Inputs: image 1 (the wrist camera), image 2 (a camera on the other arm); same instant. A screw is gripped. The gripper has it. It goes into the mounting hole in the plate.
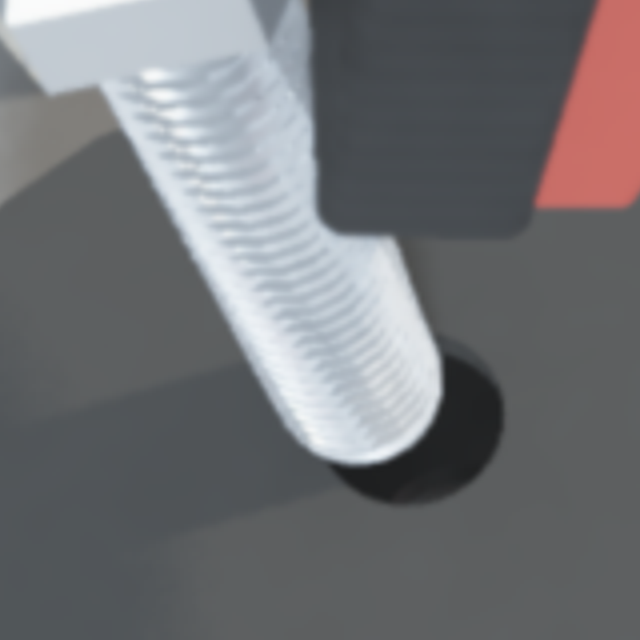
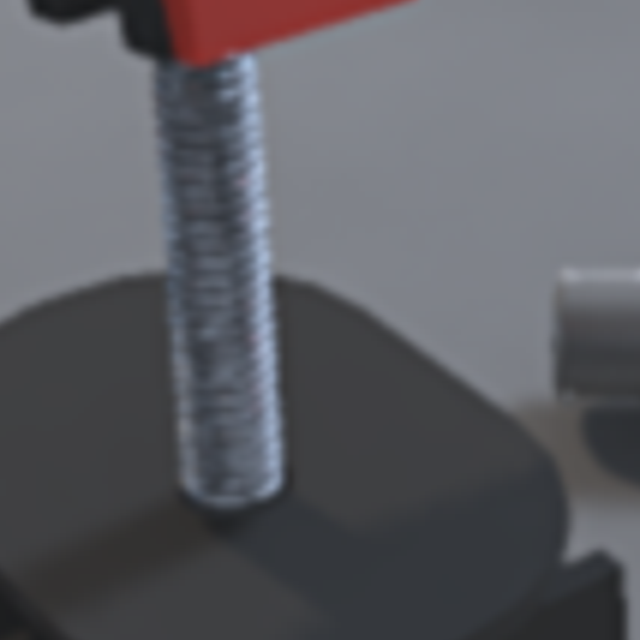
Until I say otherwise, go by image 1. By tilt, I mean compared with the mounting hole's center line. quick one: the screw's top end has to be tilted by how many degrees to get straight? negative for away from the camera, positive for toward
-3°

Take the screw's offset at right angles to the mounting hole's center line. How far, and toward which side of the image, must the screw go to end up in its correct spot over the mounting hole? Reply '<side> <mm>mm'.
right 1.7mm

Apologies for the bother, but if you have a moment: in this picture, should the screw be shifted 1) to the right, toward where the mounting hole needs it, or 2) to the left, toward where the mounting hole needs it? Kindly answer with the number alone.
1

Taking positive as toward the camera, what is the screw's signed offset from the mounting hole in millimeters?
-1.5 mm
